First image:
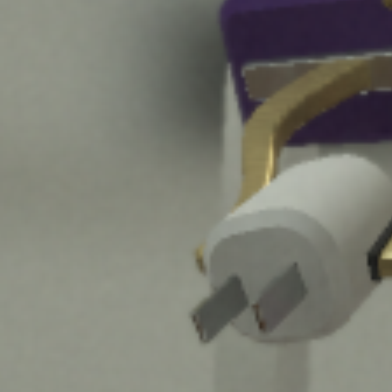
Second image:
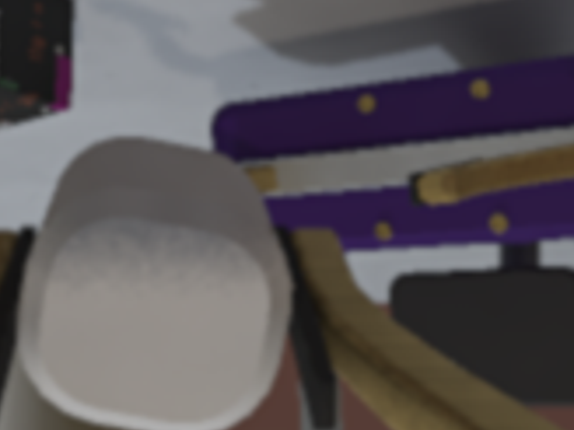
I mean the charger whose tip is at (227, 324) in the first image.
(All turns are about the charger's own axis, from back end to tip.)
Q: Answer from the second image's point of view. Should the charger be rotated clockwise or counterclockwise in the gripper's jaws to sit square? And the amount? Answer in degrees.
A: 11 degrees counterclockwise

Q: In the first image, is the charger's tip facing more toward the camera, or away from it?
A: Toward

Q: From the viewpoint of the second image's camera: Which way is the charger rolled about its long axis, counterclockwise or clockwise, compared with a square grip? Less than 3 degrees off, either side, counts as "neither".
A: Clockwise

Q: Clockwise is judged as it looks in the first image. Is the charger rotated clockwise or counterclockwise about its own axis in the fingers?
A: Counterclockwise

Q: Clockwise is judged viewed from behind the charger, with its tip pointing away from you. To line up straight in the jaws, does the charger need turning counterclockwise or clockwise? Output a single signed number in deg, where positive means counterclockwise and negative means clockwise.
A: 11
